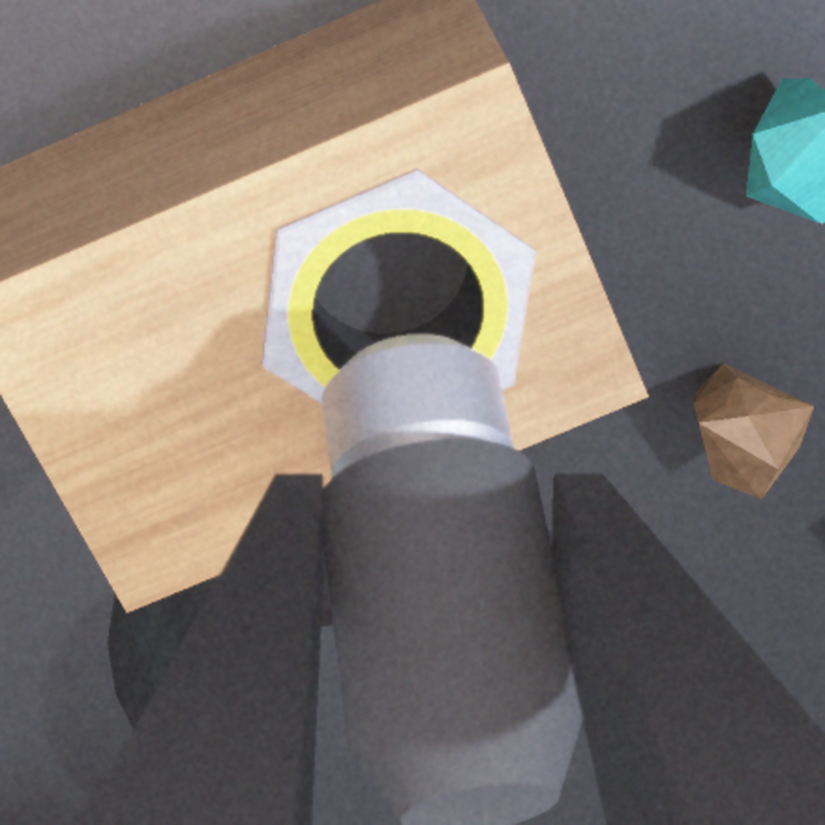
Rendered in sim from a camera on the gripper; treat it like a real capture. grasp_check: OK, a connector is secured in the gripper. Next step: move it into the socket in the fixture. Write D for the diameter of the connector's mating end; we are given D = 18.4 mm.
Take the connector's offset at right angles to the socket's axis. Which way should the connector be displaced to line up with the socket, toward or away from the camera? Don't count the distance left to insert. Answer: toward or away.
toward
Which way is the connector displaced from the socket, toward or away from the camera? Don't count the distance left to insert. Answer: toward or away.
away
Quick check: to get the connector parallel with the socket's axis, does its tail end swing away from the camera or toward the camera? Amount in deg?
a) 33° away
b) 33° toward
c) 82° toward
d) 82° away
b
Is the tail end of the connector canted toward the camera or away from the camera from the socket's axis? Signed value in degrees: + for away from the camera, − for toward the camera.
33
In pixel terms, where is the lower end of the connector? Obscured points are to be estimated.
[406, 366]
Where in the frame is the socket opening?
[398, 311]
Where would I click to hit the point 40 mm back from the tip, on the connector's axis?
[471, 756]
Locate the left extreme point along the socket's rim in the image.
[313, 330]
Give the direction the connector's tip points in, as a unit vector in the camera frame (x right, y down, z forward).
[-0.13, -0.79, 0.59]
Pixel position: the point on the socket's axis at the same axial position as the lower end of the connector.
[407, 350]
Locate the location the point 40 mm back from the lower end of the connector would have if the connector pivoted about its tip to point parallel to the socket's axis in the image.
[455, 592]
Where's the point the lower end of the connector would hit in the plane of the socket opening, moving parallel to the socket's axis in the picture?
[398, 326]
